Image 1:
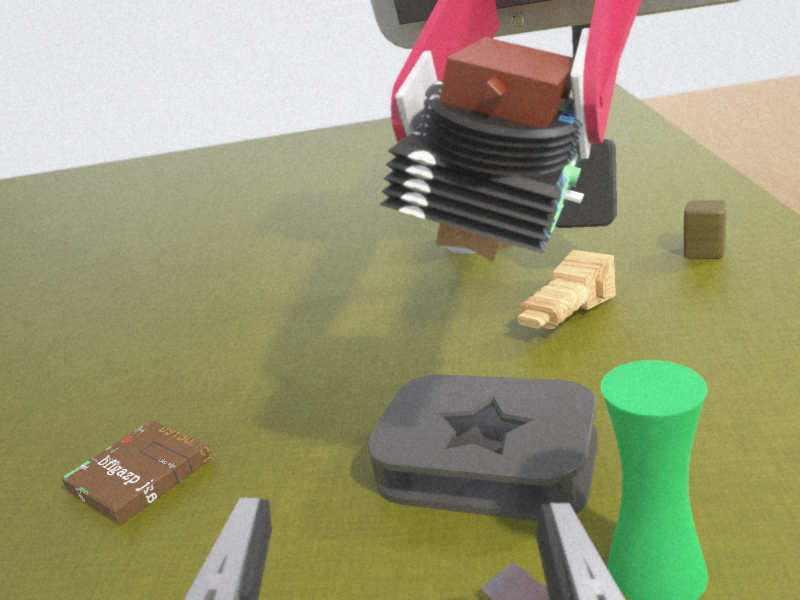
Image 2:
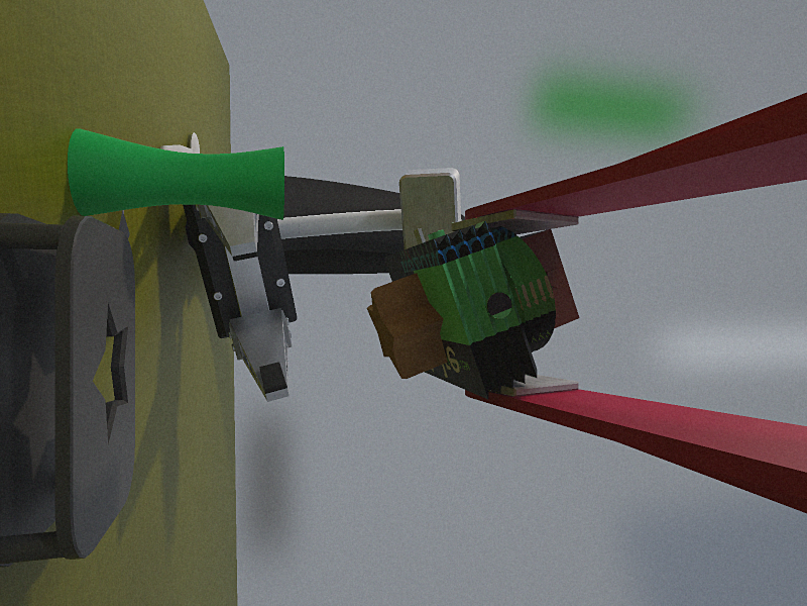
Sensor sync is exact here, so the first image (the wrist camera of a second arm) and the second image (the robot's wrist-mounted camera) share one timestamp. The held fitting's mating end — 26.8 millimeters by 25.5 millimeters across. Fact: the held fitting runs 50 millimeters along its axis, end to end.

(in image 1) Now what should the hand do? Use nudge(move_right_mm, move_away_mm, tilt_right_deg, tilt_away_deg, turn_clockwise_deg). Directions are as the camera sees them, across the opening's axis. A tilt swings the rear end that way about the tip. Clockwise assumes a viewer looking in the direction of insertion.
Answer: nudge(-6.0, 6.1, -19, 6, 0)

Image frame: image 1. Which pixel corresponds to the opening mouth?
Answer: (481, 425)

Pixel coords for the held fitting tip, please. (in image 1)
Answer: (474, 238)

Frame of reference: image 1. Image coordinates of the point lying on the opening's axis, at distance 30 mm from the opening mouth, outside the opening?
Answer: (469, 347)

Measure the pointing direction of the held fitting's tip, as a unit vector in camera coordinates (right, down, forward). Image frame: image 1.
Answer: [-0.16, 0.84, 0.52]

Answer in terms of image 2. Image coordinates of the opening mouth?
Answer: (114, 370)

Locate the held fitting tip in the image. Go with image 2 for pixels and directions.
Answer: (382, 334)

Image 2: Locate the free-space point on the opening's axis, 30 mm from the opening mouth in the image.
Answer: (242, 367)

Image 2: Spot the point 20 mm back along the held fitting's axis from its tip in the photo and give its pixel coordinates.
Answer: (445, 310)

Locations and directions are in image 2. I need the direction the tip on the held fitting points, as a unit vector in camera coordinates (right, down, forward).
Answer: [-0.91, 0.34, -0.24]

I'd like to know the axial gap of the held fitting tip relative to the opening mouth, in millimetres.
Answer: 68.1

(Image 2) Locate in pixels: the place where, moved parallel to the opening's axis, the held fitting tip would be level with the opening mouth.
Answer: (118, 338)

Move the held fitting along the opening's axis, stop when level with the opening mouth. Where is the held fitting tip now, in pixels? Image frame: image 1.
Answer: (501, 434)

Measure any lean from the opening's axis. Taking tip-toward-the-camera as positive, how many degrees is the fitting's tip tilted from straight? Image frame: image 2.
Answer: -2 degrees

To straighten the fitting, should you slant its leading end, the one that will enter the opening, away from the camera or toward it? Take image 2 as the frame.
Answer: toward

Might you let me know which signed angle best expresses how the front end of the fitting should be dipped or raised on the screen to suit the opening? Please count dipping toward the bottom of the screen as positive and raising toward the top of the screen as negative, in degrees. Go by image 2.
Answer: -20°

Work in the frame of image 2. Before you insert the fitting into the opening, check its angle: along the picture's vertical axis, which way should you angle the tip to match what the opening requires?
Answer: Up
